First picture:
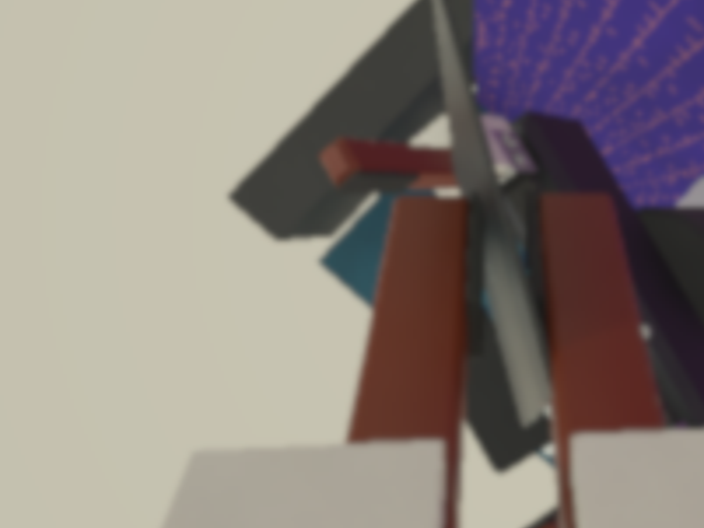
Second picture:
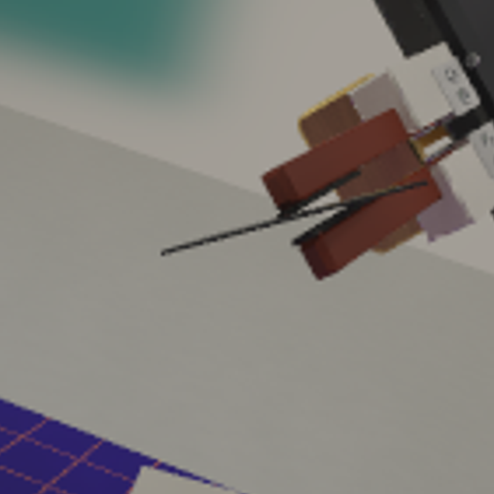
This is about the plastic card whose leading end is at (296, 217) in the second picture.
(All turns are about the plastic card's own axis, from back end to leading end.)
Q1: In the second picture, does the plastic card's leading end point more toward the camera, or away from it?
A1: Toward
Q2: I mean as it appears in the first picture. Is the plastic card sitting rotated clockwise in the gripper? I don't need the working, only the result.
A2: No
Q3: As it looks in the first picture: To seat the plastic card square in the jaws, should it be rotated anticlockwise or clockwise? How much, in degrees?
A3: Clockwise, 14°
